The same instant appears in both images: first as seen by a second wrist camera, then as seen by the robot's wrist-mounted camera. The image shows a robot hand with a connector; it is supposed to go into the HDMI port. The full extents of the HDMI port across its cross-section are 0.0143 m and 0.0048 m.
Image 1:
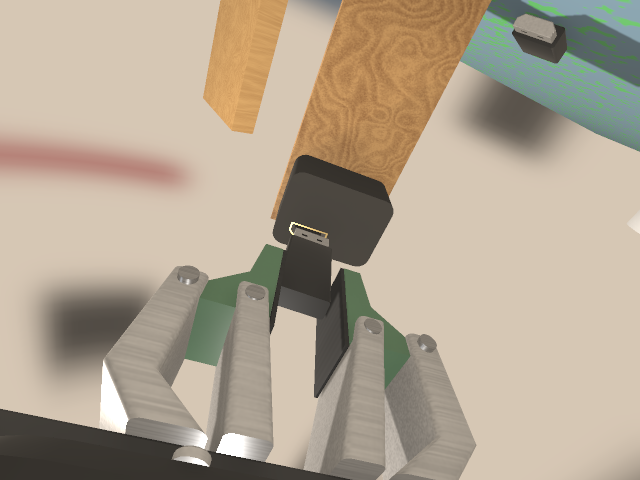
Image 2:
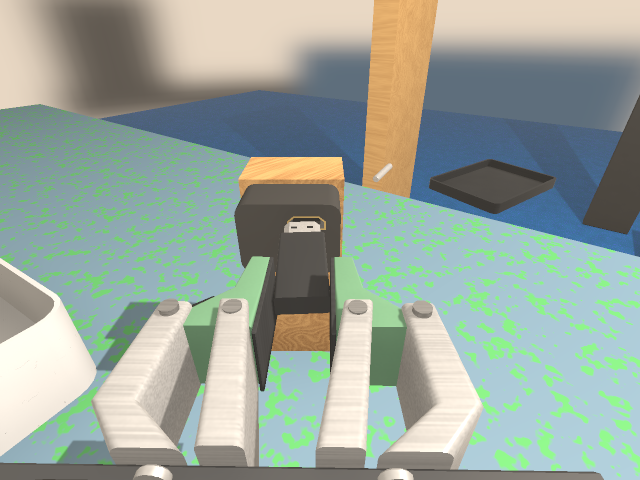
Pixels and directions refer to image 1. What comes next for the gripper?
Swing the connector's rear end 2° right and 5° away from the camera, pivoting on its tip. Move the connector 1.5 mm left. Then push it straight in.
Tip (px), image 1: x=310, y=237
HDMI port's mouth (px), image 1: x=307, y=233
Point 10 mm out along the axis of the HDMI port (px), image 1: x=306, y=247
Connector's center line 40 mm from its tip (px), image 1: x=301, y=297
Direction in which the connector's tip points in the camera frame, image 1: [0.05, -0.45, 0.89]
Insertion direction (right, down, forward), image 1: [0.02, -0.52, 0.85]
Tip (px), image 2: x=302, y=226
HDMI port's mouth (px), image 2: x=306, y=223
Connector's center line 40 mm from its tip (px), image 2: x=302, y=298
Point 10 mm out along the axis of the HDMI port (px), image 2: x=305, y=236
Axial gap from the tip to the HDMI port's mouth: 2.3 mm
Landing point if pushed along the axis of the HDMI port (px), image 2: x=302, y=223
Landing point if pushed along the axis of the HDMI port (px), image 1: x=311, y=234
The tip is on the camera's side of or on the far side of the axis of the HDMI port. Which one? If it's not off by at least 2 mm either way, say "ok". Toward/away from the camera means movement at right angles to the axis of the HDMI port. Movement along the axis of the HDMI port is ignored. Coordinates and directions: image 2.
ok
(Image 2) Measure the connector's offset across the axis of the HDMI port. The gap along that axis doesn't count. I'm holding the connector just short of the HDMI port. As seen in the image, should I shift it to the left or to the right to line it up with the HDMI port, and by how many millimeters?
To the right, 1.5 mm
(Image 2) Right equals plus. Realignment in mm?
1.5 mm
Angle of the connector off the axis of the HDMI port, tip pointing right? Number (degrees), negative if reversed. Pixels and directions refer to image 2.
-4
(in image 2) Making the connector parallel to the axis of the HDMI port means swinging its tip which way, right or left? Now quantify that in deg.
Right, 4°
